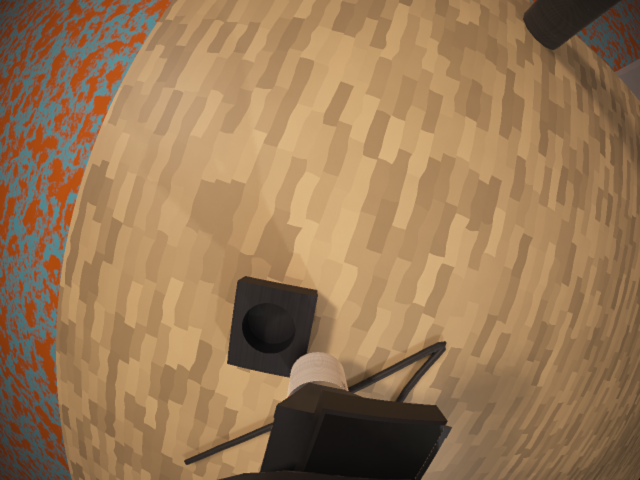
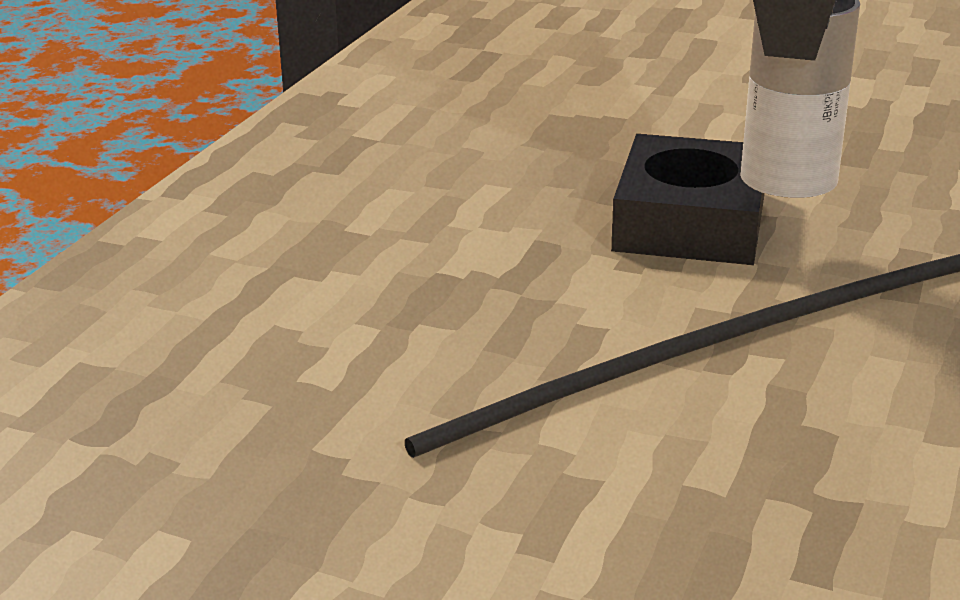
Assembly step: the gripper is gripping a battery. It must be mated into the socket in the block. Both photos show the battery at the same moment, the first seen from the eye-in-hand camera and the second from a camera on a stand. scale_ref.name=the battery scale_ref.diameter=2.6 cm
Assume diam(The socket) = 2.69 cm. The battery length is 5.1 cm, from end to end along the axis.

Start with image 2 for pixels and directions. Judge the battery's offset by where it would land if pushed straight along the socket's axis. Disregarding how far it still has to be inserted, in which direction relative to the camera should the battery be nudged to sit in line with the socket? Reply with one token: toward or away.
away
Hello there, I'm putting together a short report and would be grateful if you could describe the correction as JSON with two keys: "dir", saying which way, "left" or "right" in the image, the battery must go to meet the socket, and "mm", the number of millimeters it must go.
{"dir": "left", "mm": 27.0}
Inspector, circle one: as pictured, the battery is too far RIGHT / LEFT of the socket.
Right
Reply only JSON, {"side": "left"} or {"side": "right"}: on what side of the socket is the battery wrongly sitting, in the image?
{"side": "right"}
